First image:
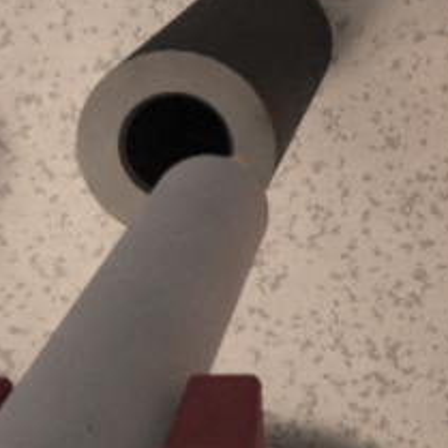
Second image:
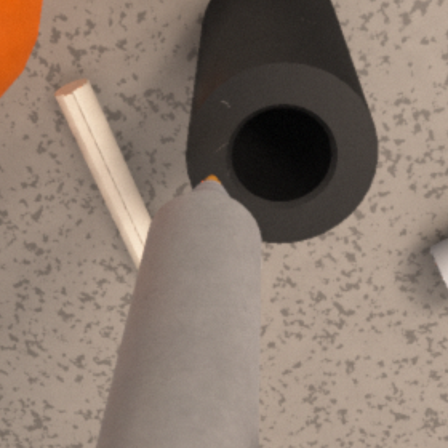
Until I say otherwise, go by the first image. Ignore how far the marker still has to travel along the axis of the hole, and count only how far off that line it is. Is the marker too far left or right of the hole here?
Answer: right

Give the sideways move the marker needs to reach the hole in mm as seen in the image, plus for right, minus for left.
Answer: -11.3 mm

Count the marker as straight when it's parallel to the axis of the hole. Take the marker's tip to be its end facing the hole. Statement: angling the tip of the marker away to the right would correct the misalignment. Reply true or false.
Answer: true
